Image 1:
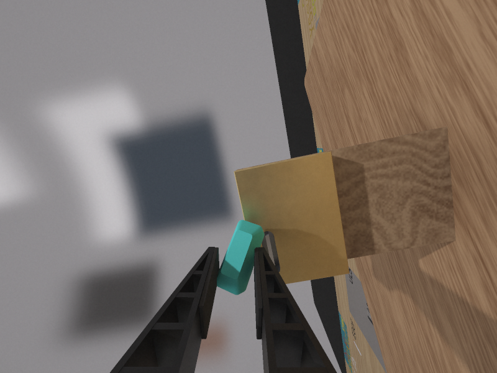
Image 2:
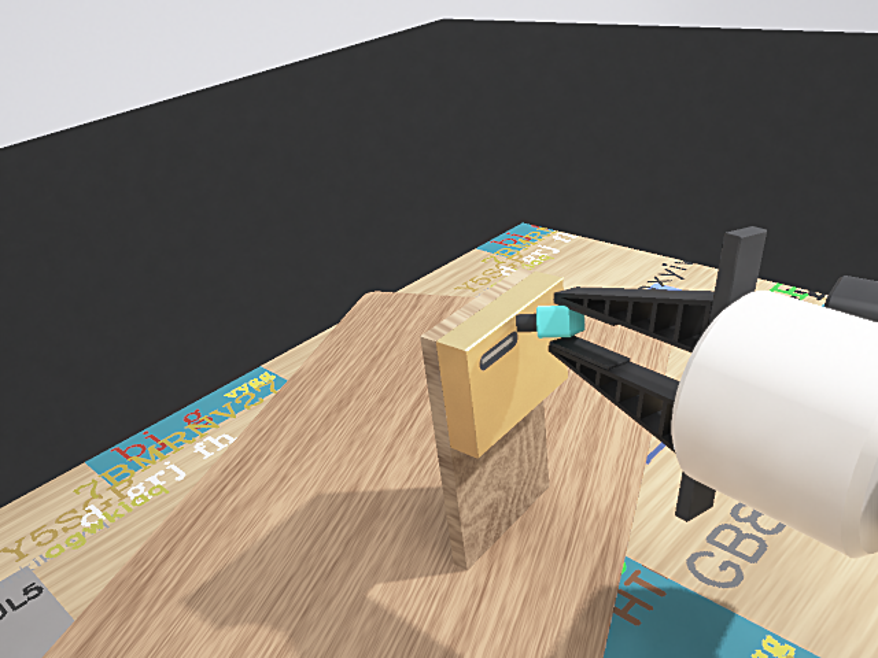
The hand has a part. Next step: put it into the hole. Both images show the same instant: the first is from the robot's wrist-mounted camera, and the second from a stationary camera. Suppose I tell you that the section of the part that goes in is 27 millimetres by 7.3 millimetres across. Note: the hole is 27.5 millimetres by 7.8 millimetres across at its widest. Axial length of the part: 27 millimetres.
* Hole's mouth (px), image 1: (270, 253)
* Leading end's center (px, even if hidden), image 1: (246, 257)
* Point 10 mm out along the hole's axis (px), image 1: (272, 262)
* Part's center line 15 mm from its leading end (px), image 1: (241, 255)
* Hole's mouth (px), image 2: (499, 350)
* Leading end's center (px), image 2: (518, 323)
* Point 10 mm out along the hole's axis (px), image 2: (518, 356)
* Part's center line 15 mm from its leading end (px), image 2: (555, 321)
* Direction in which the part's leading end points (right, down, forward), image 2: [-0.98, 0.04, 0.17]
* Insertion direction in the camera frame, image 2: [-0.76, -0.23, 0.60]
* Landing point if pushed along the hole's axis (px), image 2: (502, 319)
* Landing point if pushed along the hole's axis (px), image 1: (247, 250)
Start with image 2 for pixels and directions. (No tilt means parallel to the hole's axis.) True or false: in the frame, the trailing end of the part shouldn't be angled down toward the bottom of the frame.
False
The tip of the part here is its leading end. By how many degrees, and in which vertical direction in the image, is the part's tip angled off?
19° down
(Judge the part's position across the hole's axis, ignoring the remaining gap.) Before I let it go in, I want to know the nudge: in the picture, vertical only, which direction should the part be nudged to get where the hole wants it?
Down
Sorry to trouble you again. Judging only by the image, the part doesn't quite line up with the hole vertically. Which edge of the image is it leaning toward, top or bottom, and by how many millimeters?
Top, 13.0 mm
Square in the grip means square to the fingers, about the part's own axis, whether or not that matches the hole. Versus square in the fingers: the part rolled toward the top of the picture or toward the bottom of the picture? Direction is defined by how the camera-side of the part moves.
Up
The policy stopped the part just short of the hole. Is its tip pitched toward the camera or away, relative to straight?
Its tip is pitched toward the camera.
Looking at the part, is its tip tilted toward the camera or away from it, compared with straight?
toward
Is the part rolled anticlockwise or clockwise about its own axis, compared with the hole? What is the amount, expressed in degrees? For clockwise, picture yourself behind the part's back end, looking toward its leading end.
30° clockwise
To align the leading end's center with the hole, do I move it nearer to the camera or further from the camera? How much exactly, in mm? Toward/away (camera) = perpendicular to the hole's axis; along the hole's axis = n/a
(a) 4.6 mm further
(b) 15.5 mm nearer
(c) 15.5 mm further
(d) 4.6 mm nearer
a
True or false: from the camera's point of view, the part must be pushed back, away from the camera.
True
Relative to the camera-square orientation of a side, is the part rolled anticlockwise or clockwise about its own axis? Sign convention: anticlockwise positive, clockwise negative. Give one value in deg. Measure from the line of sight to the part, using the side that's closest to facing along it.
0
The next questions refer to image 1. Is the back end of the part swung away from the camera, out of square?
No
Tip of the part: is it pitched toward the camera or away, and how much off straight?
Away, 32°
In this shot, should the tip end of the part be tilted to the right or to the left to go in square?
It should be tilted to the left.
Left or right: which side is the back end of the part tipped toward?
Left
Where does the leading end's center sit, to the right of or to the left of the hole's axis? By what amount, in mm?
13.7 mm left
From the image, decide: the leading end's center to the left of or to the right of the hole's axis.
Left
